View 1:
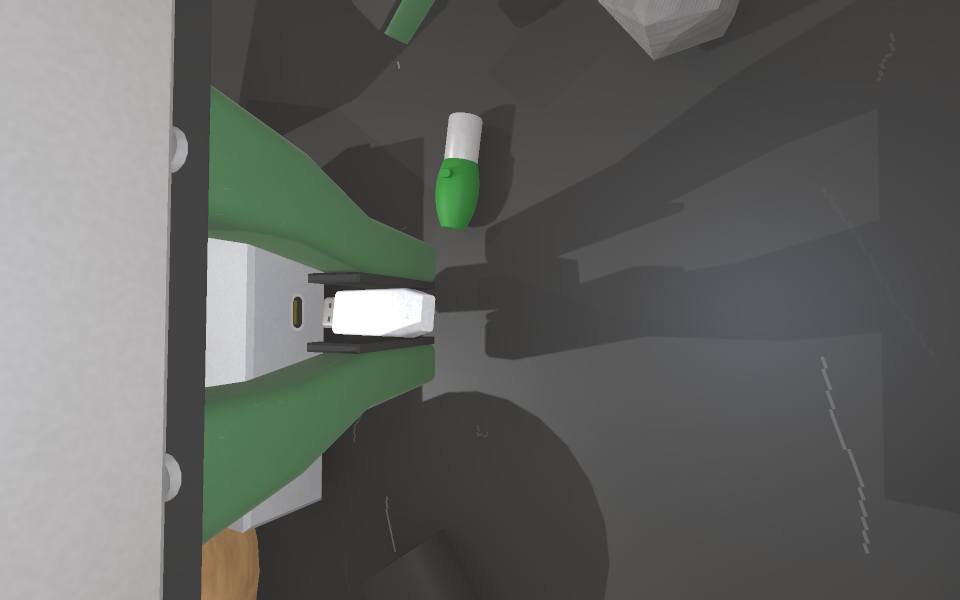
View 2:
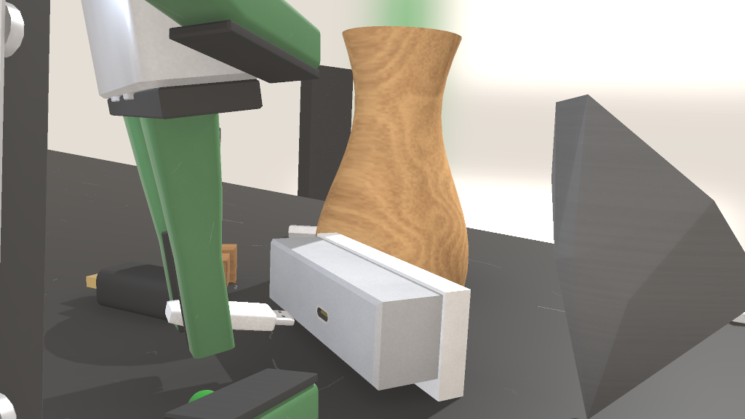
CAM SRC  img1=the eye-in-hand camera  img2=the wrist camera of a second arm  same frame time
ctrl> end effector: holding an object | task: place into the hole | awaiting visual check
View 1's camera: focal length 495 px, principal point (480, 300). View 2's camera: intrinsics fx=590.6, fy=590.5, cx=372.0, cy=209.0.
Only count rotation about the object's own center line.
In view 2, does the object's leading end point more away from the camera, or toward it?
Away
